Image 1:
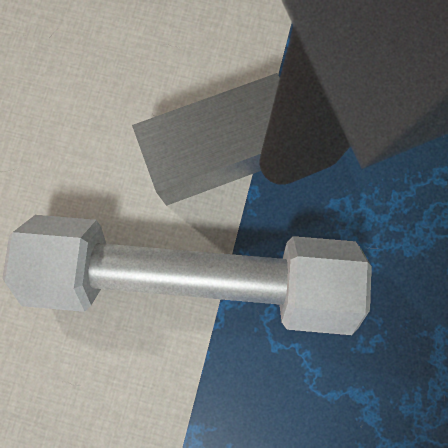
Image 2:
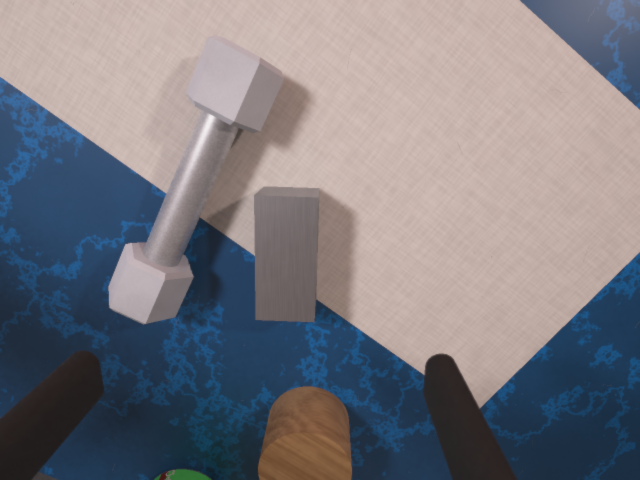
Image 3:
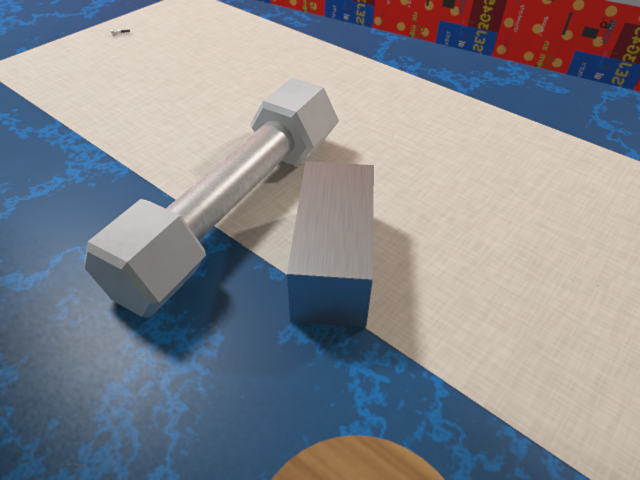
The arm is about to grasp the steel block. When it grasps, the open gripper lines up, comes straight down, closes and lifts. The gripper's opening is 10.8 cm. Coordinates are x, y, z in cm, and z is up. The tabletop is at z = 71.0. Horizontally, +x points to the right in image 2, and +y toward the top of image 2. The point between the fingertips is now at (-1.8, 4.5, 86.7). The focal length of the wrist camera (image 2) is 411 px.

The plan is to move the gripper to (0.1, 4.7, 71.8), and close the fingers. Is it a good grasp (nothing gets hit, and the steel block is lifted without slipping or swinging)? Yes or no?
Yes

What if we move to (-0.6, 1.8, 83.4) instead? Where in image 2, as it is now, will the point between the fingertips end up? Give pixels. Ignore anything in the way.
(303, 387)

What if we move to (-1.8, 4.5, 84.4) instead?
(271, 341)

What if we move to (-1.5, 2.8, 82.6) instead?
(284, 356)

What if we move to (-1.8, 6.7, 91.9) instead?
(215, 436)
